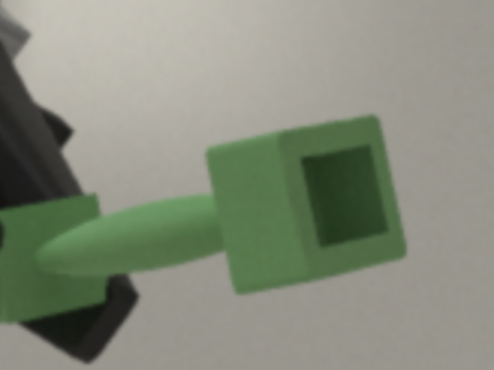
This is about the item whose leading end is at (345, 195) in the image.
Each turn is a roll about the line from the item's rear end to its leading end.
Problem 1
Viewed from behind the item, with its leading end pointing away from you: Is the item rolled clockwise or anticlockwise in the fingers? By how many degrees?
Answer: 27° clockwise

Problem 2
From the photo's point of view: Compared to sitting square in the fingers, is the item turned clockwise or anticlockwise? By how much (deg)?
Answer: 27° anticlockwise

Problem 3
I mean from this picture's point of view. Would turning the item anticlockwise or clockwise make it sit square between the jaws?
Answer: clockwise
